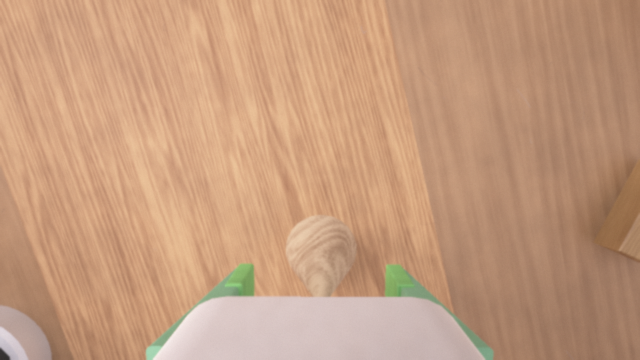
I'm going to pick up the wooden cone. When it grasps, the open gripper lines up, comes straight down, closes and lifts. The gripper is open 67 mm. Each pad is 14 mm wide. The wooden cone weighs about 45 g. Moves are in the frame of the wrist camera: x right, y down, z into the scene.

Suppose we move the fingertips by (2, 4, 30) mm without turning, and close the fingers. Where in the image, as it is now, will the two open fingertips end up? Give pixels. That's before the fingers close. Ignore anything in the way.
(268, 270) and (378, 270)

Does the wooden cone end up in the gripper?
Yes.

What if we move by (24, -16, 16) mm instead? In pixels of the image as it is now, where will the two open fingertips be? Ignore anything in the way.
(303, 242) and (421, 242)

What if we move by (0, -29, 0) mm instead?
(254, 222) and (385, 222)
